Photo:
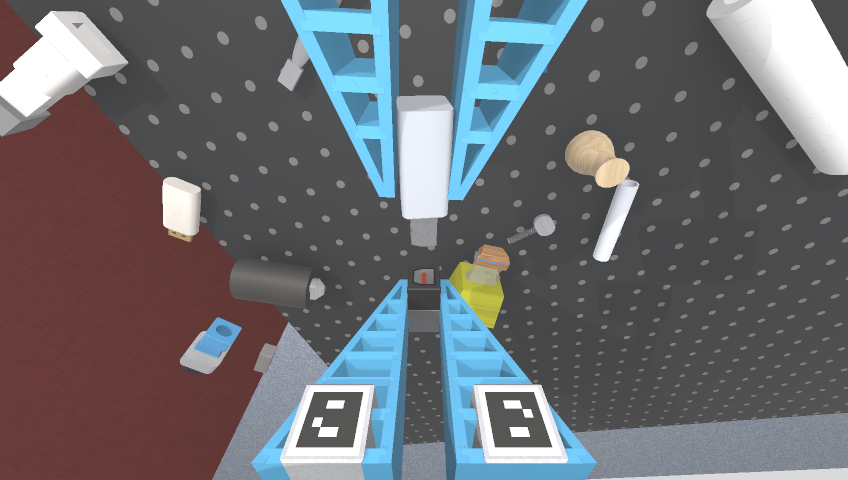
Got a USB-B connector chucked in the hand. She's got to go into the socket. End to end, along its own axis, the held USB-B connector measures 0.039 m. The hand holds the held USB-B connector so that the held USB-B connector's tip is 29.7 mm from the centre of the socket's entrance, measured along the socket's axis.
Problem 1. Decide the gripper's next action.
Turn the USB-B connector 6 deg clockwise, as seen from its tail end. Move the USB-B connector 13.0 mm farther from the camera. Then guide it straight in.
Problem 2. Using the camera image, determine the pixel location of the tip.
(422, 238)
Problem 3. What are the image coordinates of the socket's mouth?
(424, 276)
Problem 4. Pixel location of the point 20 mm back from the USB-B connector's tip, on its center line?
(422, 180)
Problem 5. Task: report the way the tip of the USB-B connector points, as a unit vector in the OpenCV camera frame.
[0.00, 0.78, 0.62]
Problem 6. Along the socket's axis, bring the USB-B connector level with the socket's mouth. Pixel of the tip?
(423, 301)
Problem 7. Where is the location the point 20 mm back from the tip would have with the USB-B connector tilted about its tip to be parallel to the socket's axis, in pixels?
(422, 180)
